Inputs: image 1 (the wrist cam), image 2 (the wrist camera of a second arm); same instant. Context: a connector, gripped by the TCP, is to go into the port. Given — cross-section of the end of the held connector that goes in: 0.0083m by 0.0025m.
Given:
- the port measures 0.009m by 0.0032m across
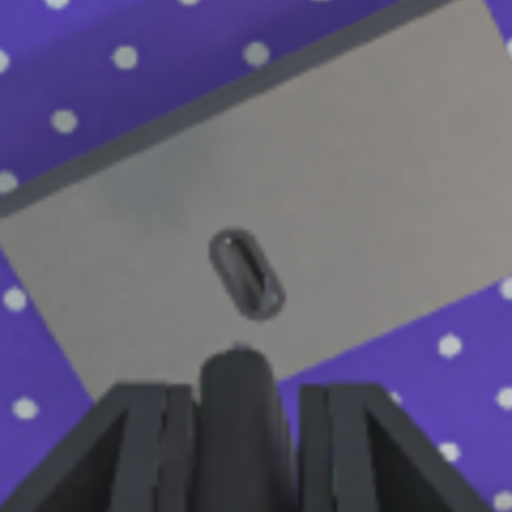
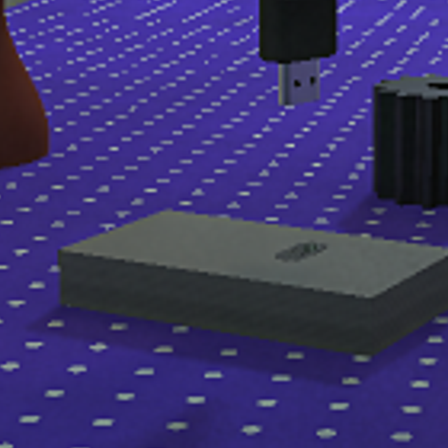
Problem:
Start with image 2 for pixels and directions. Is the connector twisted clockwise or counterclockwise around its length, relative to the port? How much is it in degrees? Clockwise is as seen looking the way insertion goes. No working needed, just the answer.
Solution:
clockwise, 11°

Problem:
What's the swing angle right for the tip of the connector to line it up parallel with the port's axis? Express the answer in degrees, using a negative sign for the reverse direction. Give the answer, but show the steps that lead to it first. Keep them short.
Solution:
Tip at (298, 102)
10 mm back along its center line: (298, 38)
If it were straight, that would be at (298, 38)
The difference has a component of 0.0 px right
At about 6.58 px/mm, that's 0.0 / 6.58 = 0.0 mm
Its tail end leans asin(0.0 / 10) = 0° that way
So: 0
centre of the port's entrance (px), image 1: (246, 274)
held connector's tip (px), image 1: (250, 379)
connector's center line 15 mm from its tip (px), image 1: (248, 460)
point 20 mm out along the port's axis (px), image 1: (244, 361)
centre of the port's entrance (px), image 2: (301, 251)
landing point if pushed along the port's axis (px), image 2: (299, 250)
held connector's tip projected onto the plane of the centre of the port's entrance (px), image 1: (252, 275)

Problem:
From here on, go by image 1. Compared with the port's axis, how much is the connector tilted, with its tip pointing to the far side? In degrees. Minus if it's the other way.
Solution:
0
